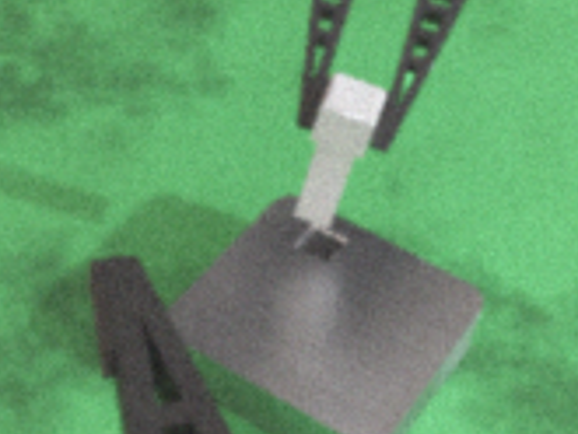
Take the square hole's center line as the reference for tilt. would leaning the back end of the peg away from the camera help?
yes
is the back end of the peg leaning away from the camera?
no
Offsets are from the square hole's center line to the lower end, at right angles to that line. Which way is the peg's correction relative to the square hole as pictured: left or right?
Right
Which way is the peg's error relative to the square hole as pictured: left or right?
Left
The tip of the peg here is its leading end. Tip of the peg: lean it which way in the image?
Right
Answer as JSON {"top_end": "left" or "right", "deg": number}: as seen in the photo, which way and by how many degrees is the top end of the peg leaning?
{"top_end": "right", "deg": 7}
